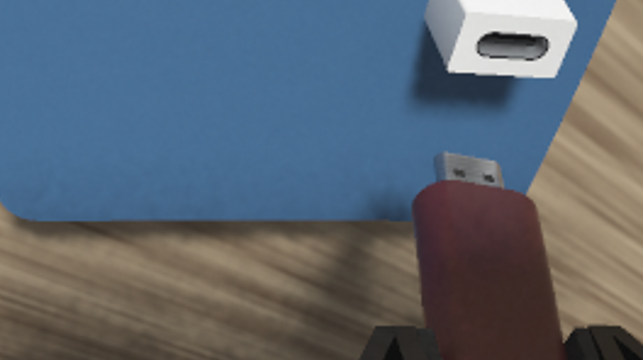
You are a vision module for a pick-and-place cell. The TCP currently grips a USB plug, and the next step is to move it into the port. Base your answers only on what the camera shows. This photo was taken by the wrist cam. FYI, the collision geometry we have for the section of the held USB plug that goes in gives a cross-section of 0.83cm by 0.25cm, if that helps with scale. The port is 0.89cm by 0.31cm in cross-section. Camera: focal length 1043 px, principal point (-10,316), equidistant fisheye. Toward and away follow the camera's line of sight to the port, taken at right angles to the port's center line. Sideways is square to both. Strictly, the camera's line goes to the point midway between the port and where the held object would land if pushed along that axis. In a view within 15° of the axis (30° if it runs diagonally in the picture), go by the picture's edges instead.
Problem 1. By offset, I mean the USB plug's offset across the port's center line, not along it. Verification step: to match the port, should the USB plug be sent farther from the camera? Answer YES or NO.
NO
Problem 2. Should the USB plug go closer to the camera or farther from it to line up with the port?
Closer
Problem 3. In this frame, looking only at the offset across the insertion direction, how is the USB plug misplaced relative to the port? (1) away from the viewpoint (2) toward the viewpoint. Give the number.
1
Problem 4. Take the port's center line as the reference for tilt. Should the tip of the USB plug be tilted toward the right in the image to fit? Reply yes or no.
no
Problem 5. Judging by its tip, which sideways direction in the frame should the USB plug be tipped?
Left
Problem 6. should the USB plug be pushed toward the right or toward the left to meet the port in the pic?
toward the right
